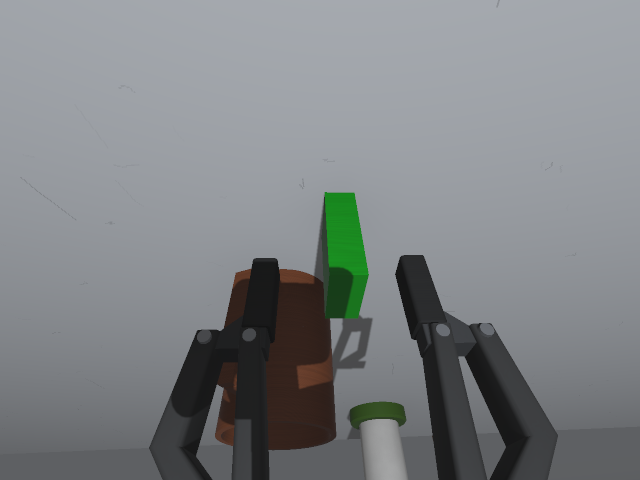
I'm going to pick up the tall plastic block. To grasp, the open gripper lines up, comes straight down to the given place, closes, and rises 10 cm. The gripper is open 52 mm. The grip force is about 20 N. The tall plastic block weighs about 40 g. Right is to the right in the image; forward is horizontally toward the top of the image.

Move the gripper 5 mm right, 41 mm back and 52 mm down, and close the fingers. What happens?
It's held firmly, and lifts cleanly.

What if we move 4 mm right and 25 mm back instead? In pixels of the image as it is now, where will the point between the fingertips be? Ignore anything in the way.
(344, 298)

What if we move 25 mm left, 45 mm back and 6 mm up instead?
(287, 330)

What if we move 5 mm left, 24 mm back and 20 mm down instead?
(323, 267)

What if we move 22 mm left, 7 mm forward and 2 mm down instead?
(287, 254)

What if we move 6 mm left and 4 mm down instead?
(325, 259)

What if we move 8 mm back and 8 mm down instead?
(336, 265)

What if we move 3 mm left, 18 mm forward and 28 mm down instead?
(328, 194)
